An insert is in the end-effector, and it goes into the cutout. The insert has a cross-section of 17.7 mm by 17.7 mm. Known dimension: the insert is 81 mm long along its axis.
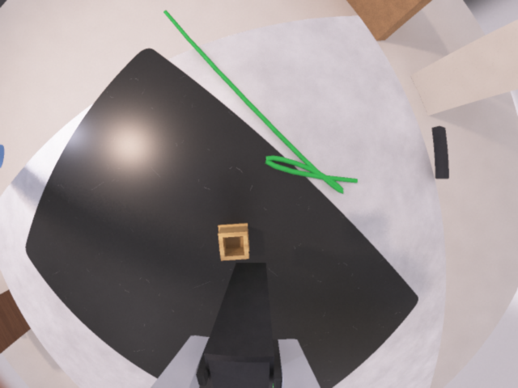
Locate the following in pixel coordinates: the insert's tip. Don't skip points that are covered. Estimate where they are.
(251, 275)
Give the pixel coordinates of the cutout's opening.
(233, 246)
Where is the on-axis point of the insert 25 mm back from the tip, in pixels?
(249, 293)
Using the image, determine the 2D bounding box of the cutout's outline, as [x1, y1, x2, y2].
[222, 236, 244, 256]
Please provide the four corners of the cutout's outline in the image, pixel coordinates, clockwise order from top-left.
(222, 237), (243, 236), (244, 255), (224, 256)
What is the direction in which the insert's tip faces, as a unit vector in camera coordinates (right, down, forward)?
[0.00, 0.02, 1.00]
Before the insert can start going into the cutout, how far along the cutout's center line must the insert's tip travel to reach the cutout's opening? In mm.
Hard to tell at this size: about 59 to 79 mm. A closer look would help.
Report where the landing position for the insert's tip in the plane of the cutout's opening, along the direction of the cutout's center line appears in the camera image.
(245, 244)
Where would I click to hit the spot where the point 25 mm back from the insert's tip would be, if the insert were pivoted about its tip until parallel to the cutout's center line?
(254, 296)
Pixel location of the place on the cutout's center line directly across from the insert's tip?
(233, 278)
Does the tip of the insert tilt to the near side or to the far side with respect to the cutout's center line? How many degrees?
4° to the far side
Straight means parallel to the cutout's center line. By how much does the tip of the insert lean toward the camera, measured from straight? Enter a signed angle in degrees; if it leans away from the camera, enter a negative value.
-4°
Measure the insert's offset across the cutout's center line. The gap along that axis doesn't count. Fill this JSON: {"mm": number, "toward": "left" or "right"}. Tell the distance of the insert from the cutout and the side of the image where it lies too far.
{"mm": 11, "toward": "right"}
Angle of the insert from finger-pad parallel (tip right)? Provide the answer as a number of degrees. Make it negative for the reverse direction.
0
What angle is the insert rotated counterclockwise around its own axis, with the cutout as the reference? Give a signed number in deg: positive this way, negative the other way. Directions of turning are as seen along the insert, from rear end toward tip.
-4
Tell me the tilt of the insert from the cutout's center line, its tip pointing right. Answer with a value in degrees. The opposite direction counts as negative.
6
